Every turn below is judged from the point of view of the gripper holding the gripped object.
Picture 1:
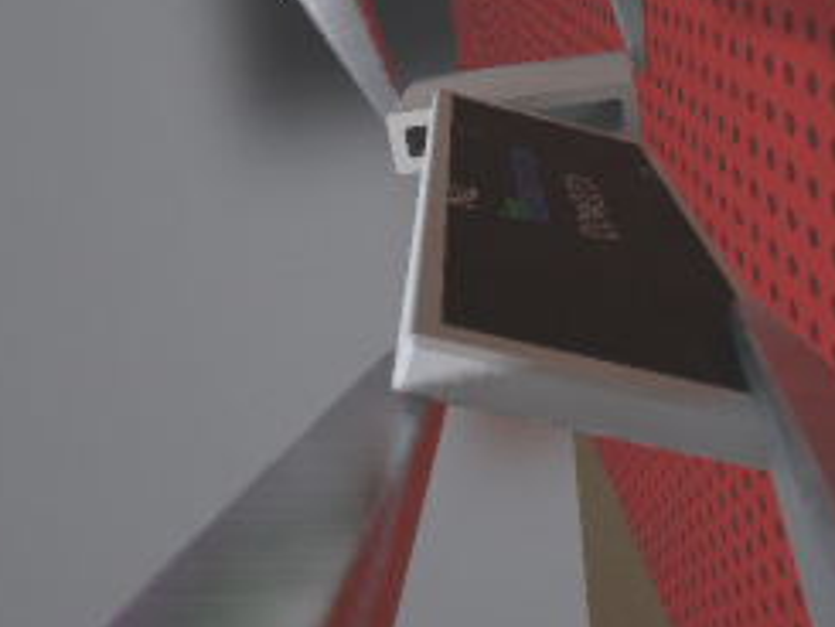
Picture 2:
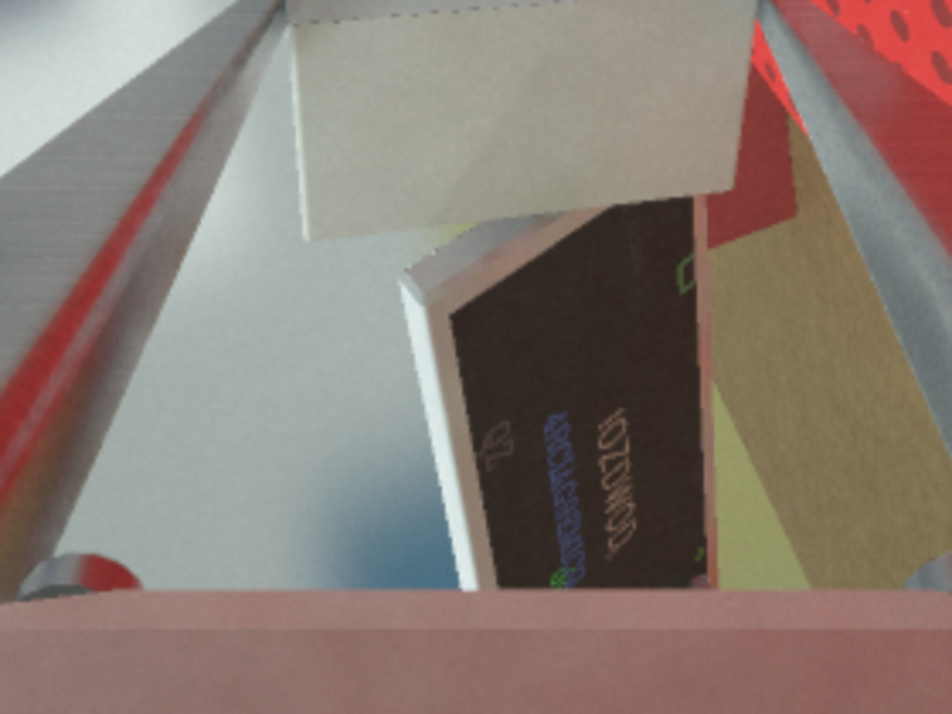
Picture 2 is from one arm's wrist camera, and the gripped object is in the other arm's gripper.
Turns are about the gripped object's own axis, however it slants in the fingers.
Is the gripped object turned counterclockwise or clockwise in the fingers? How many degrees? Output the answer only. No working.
18° clockwise
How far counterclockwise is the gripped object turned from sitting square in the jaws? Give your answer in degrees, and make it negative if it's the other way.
-18
